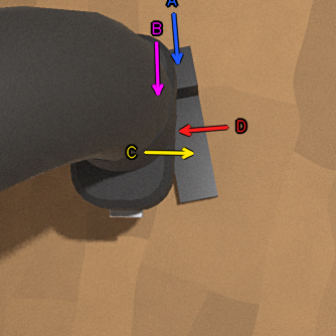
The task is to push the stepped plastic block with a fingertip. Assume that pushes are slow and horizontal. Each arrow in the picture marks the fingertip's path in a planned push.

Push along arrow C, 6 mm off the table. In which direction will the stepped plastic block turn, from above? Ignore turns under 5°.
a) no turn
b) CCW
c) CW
b
